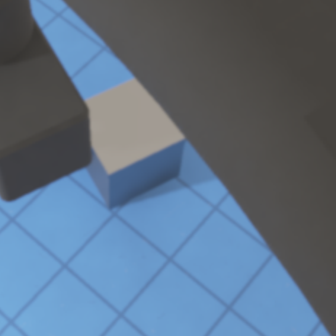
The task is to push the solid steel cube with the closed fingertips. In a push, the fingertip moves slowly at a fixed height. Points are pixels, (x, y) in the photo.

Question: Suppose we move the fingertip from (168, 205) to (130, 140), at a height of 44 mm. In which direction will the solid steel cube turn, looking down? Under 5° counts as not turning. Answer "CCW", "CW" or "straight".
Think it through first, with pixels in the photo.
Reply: In the photo, it goes mostly up.
The center of mass is at (126, 142). Projected to the push's height, it's at (126, 134).
The push's line passes through the center of mass.
Pushing up, through the center of mass, slides it with almost no turn.
Answer: straight
